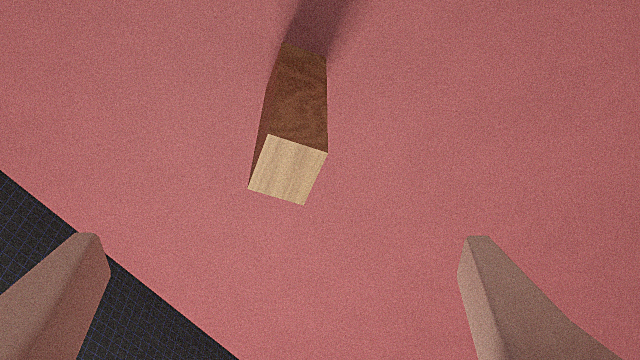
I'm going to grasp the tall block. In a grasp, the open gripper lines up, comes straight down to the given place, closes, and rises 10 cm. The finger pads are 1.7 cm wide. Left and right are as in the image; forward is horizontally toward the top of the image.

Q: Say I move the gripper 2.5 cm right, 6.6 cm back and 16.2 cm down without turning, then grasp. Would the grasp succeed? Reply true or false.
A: false

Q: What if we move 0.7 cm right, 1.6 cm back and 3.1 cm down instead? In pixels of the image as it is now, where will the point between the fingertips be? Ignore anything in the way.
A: (311, 223)

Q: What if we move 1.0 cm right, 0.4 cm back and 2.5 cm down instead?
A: (320, 209)

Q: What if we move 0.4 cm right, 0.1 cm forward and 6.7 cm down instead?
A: (302, 127)
